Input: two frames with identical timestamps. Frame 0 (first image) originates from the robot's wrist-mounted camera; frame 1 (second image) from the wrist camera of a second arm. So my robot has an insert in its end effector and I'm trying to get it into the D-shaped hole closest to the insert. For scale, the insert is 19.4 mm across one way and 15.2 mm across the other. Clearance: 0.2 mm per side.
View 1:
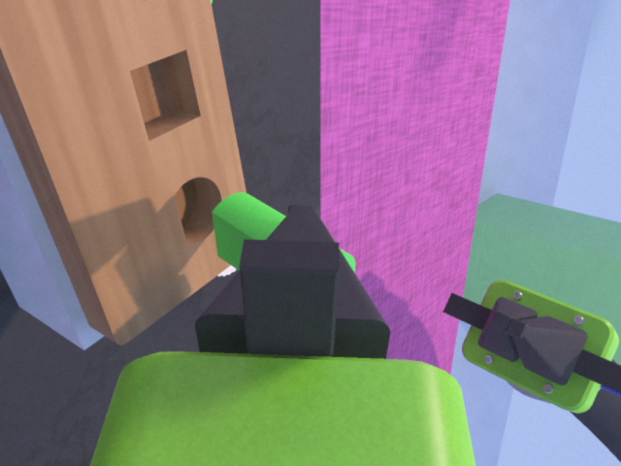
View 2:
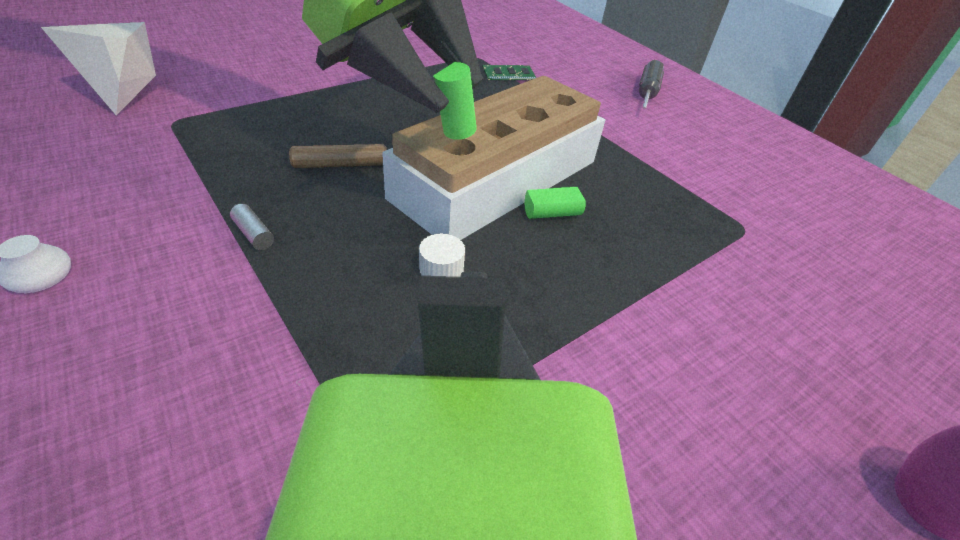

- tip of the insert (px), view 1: (230,224)
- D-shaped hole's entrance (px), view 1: (196,211)
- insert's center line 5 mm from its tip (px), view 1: (242,233)
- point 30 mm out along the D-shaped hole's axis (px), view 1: (276,240)
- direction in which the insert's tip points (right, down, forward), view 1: [-0.76, -0.45, 0.48]
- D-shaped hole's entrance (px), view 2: (459,146)
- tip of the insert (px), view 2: (459,129)
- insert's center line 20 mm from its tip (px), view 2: (455,98)
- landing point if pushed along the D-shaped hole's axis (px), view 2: (458,147)
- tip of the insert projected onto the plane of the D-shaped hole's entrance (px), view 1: (199,213)
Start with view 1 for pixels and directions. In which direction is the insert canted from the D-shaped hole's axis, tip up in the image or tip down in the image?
up
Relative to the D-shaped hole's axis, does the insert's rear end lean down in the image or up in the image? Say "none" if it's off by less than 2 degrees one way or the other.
down
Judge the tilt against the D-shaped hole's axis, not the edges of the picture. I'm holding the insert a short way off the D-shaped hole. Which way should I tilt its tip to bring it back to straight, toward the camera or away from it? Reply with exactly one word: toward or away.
away
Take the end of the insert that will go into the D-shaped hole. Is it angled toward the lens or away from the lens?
Toward the lens
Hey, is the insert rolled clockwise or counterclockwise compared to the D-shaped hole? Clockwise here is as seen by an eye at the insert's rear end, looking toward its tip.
counterclockwise
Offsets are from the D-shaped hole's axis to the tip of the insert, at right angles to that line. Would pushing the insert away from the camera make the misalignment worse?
Yes
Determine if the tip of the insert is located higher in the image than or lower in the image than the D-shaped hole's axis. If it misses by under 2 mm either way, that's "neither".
neither
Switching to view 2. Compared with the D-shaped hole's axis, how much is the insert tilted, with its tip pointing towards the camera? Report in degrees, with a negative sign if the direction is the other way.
-6
